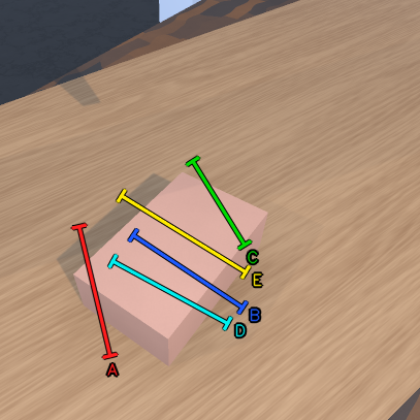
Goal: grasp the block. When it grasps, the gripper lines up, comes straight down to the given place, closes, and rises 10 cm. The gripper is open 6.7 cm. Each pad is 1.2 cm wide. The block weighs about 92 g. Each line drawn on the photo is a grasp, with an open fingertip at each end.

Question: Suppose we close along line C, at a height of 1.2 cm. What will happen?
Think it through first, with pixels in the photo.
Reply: Open fingertips: (192, 161) and (244, 244)
Way in: a finger hits the block at (241, 236).
Answer: A finger hits the block on the way in.
